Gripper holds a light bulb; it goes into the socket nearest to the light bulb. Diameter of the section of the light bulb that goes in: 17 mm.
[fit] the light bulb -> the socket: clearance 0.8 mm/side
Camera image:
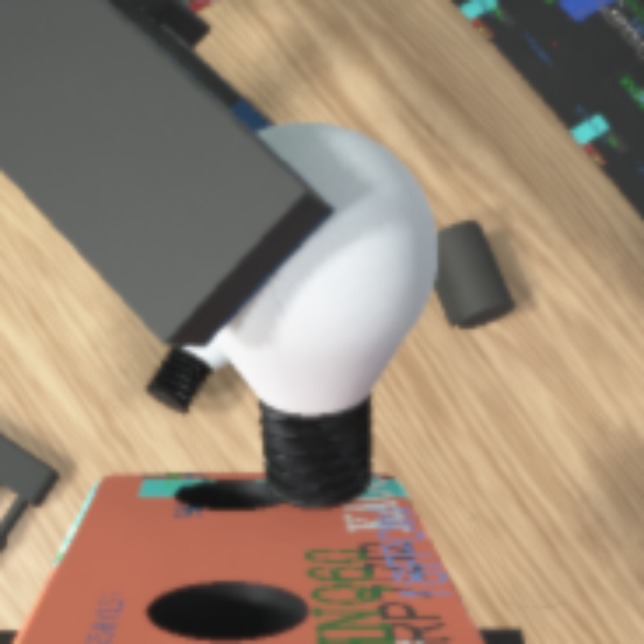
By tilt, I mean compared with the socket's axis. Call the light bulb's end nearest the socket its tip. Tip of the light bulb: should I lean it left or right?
Left.
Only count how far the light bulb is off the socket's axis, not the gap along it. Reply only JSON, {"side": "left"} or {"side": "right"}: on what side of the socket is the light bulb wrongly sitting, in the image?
{"side": "right"}
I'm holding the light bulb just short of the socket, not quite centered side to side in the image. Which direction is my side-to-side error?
Rightward.
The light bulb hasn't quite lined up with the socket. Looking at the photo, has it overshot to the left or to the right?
It has overshot to the right.
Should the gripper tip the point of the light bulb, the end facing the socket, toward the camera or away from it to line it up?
Toward the camera
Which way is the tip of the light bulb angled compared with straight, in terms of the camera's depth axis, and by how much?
Away from the camera, 20°
